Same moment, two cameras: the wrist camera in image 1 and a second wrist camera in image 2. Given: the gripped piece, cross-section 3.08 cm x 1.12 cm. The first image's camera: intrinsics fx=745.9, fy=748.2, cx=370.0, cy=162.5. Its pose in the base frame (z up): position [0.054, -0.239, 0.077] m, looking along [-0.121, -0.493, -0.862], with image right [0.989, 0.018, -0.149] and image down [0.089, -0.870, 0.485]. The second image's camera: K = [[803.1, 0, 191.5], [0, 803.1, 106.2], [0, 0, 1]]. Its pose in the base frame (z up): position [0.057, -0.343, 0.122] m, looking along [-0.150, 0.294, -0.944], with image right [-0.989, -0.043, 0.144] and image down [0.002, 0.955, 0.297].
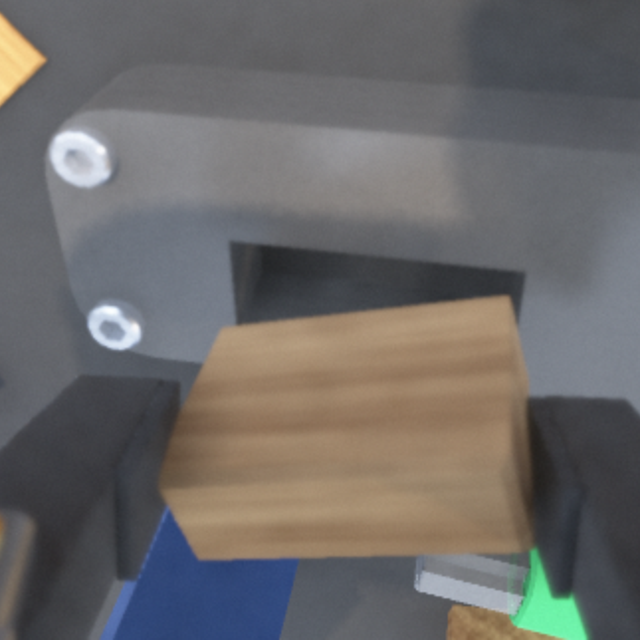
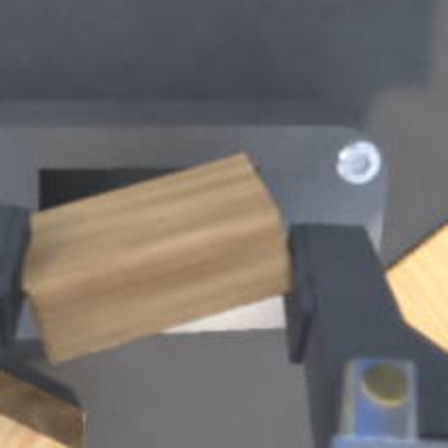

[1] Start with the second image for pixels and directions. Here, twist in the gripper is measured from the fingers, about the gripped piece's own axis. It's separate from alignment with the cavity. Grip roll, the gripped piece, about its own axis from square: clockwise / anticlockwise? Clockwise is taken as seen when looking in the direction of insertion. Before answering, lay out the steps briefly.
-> Across its leading end, its midline runs from (47, 245) to (245, 187)
Square in the fingers, that would run from (42, 216) to (247, 216)
So it's rolled about 18° anticlockwise
Final answer: Anticlockwise
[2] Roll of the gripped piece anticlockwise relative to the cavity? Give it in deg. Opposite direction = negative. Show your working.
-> Across its leading end, its midline runs from (47, 245) to (245, 187)
Matched to the cavity, that would run from (42, 219) to (247, 213)
So it's rolled about 16° anticlockwise
Final answer: 16
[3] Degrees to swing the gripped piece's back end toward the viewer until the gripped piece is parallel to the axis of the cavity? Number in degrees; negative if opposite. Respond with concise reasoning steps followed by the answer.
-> Leading end at (147, 216)
20 mm back along its center line: (164, 290)
If it were straight, that would be at (162, 289)
The difference has a component of 1.7 px away from the viewer
At about 7.49 px/mm, that's 1.7 / 7.49 = 0.2 mm
Its back end leans asin(0.2 / 20) = 1° that way, so its leading end points toward the viewer
Final answer: 1
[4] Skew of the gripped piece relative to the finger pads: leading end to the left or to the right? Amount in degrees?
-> 8 deg left
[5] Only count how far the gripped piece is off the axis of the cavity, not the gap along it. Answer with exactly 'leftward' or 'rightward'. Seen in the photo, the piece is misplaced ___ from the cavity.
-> leftward
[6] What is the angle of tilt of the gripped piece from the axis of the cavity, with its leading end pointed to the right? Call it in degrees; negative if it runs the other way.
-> 0
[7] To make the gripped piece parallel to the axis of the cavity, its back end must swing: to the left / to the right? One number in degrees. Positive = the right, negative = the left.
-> 0
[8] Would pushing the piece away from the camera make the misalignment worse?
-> No
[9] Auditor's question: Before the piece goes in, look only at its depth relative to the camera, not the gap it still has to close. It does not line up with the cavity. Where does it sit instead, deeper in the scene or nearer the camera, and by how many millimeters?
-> Nearer the camera, 1.5 mm
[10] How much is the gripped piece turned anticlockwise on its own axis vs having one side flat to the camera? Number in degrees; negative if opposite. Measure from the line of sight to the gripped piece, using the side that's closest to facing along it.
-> 3
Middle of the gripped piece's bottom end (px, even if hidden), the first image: (373, 347)
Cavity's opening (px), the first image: (372, 302)
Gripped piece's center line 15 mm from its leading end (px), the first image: (347, 464)
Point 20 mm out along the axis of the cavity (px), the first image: (339, 447)
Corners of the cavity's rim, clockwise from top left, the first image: (228, 240), (526, 271), (512, 362), (236, 329)
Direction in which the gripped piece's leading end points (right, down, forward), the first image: [0.16, -0.48, 0.87]
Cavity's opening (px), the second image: (149, 207)
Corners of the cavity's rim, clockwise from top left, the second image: (37, 169), (259, 166), (254, 244), (38, 250)
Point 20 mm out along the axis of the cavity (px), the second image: (165, 274)
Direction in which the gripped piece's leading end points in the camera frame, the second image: [-0.15, -0.31, 0.94]
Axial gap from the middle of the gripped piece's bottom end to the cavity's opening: 5.7 mm
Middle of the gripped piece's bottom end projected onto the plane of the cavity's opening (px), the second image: (143, 199)
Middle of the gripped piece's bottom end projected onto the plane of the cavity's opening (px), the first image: (381, 312)
